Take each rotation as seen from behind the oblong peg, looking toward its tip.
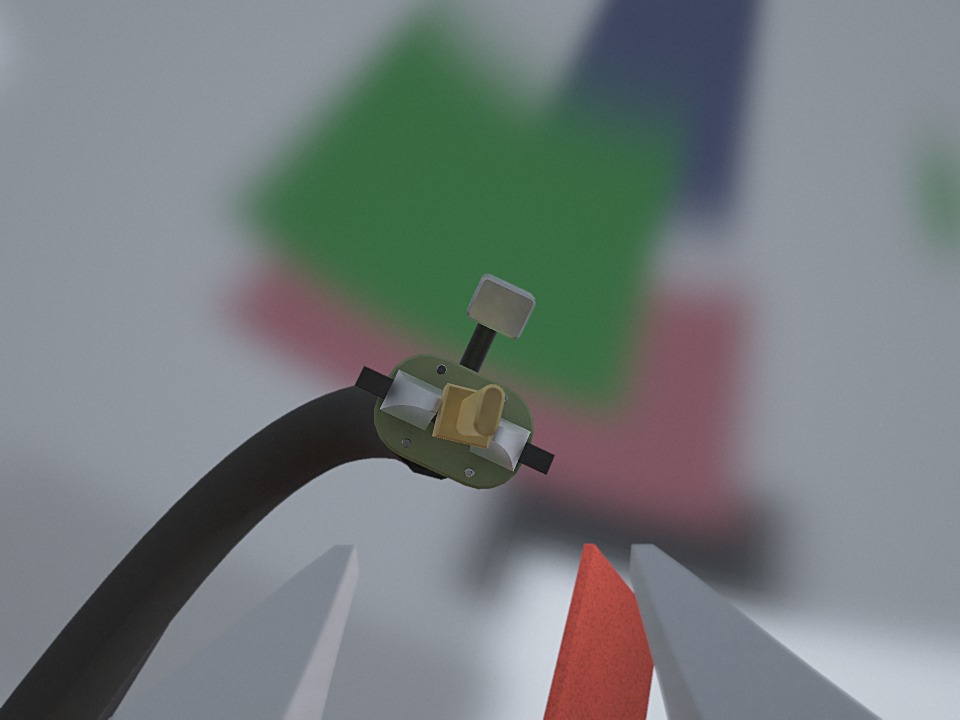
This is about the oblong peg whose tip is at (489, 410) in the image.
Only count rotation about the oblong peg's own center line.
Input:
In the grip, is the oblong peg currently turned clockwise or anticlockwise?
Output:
Clockwise
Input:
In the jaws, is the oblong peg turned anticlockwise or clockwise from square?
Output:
Clockwise
